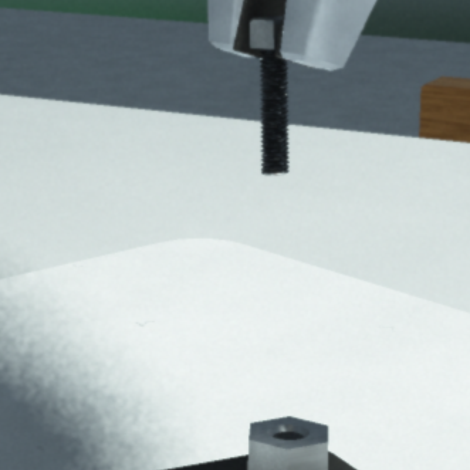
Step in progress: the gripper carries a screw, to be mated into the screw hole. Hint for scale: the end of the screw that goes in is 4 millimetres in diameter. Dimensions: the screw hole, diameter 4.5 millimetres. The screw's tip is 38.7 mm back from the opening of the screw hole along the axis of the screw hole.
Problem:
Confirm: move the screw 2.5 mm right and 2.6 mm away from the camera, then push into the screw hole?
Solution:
Not yet. Tilt the screw's top 4 degrees toward the camera, pivoting on its lower end. Then make that move, and push it straight in.
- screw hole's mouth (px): (288, 432)
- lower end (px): (275, 173)
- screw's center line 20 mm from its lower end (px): (273, 26)
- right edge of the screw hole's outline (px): (304, 432)
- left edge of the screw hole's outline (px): (273, 431)
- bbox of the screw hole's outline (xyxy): [273, 426, 304, 438]
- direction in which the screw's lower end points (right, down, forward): [0.03, 0.98, 0.21]
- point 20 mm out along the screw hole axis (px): (291, 299)
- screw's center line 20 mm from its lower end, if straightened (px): (277, 27)
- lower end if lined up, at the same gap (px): (293, 169)
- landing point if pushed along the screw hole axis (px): (271, 438)
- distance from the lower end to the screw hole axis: 3.5 mm
